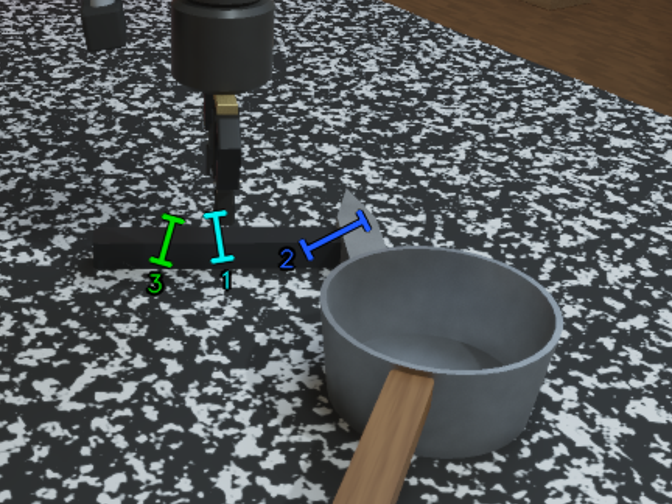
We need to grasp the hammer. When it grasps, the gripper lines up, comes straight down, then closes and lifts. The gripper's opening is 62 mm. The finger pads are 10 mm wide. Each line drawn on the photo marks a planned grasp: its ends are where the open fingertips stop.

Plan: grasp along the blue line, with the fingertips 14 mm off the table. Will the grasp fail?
Yes.
